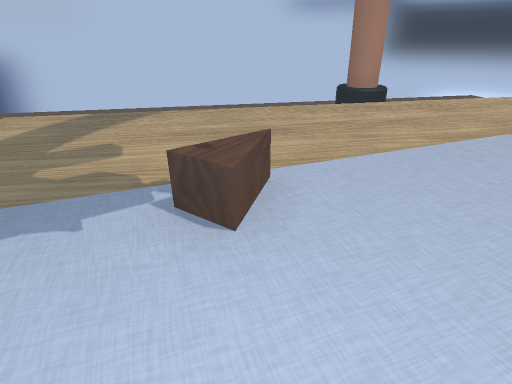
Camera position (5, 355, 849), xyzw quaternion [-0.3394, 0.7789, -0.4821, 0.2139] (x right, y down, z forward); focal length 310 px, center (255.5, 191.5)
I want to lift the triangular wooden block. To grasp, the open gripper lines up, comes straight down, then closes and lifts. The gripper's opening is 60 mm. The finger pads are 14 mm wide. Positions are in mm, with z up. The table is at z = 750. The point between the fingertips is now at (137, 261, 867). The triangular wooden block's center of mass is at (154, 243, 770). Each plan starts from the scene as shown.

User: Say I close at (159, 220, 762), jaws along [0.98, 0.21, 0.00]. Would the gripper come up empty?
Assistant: No.

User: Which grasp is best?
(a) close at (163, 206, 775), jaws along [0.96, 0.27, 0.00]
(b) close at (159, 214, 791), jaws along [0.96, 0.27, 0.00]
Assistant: (a)

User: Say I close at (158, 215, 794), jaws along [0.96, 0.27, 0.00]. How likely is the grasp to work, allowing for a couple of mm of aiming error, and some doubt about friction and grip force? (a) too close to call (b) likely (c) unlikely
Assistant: c

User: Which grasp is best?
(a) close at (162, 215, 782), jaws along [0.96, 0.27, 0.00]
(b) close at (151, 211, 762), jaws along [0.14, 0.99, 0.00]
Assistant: (a)

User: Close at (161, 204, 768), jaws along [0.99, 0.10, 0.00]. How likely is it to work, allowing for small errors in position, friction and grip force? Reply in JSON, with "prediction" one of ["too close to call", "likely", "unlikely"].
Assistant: {"prediction": "likely"}

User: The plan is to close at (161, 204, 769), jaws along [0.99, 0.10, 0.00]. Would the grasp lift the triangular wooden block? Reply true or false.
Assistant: true

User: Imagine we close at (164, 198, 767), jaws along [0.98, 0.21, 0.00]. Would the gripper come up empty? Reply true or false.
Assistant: false
